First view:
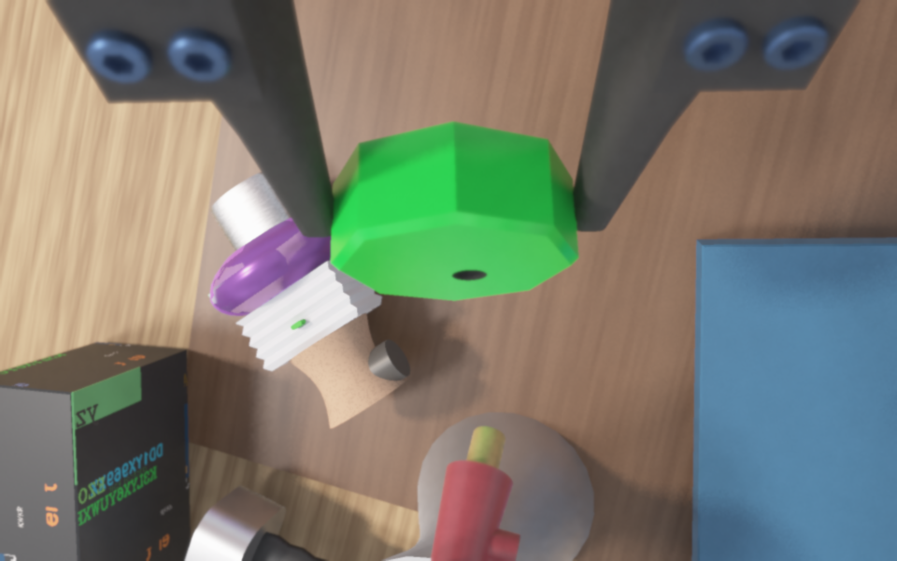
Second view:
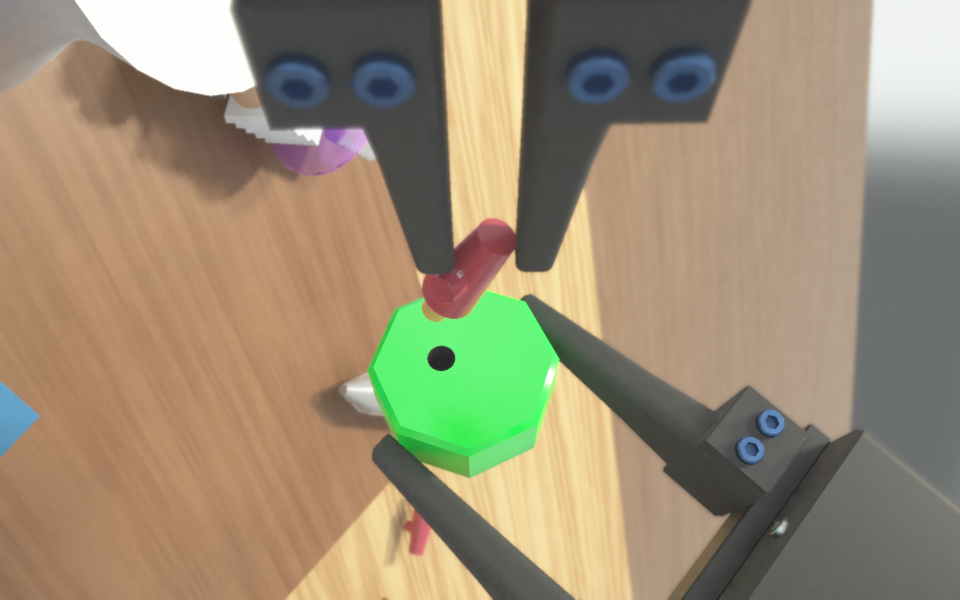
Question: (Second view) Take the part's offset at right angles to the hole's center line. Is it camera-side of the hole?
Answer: Yes.
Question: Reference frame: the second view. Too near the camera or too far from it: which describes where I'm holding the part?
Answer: Too near the camera.
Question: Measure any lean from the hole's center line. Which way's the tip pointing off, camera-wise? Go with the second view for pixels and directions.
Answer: Away from the camera.
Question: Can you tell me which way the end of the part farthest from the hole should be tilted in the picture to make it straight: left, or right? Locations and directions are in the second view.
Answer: Left
